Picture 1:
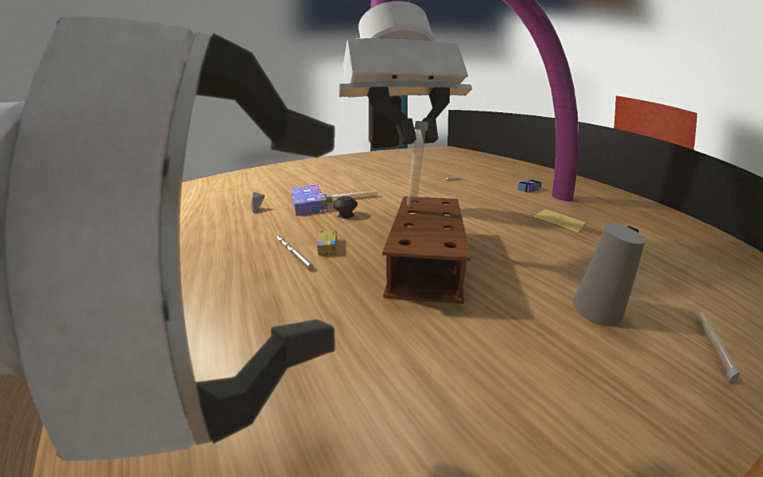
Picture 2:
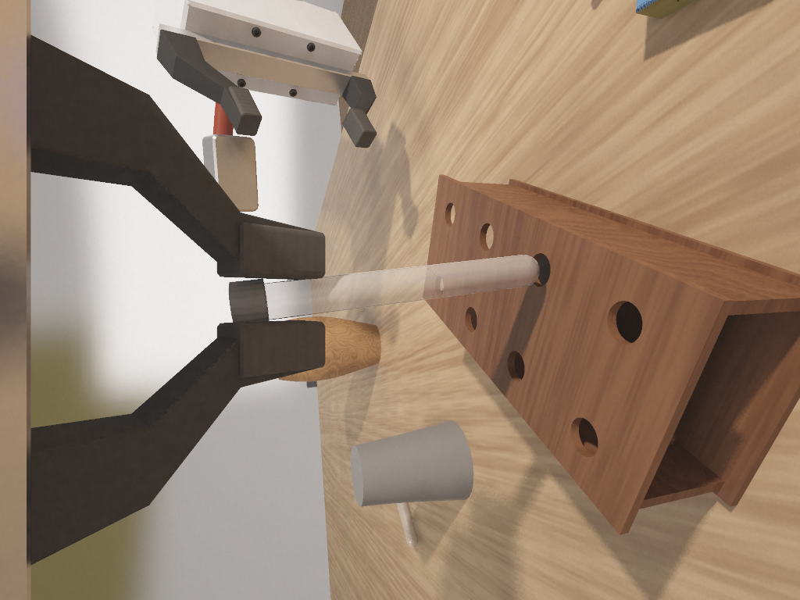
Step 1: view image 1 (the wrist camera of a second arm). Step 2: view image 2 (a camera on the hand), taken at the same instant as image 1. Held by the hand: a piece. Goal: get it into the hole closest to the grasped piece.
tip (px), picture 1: (411, 207)
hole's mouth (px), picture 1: (412, 212)
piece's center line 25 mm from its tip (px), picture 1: (414, 181)
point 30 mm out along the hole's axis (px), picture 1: (412, 180)
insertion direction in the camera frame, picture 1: [0.02, 0.91, 0.42]
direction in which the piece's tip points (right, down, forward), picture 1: [-0.08, 0.89, 0.45]
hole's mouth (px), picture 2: (539, 270)
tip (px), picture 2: (536, 269)
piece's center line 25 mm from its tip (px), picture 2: (452, 279)
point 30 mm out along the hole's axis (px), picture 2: (442, 271)
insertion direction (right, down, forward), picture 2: [0.95, -0.03, 0.31]
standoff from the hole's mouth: 3.1 mm
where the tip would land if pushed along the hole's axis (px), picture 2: (546, 269)
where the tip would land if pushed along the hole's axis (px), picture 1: (411, 210)
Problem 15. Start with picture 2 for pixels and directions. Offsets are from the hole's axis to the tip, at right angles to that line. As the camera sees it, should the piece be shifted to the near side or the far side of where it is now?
the far side
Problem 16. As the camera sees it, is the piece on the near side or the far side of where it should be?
the near side
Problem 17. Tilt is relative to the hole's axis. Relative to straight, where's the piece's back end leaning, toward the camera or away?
It's leaning away from the camera.
